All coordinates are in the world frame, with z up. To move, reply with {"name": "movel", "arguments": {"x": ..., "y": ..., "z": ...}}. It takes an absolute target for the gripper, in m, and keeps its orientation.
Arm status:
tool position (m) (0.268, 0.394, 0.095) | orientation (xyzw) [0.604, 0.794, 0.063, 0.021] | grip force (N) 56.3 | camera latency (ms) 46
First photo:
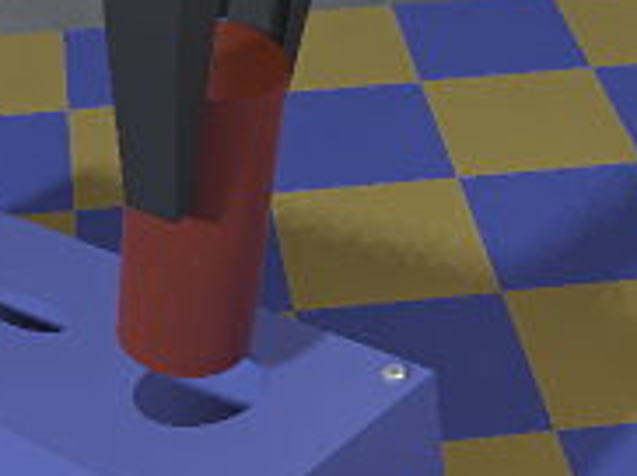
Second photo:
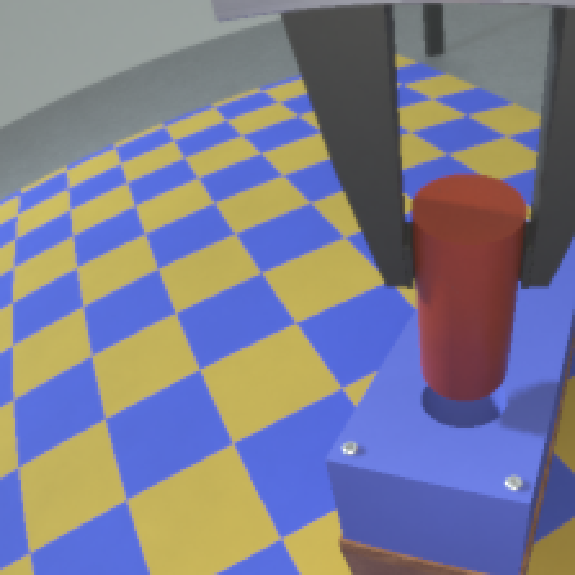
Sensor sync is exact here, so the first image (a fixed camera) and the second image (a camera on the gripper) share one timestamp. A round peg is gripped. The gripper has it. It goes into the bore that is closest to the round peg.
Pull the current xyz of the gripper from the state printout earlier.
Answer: (0.268, 0.394, 0.095)
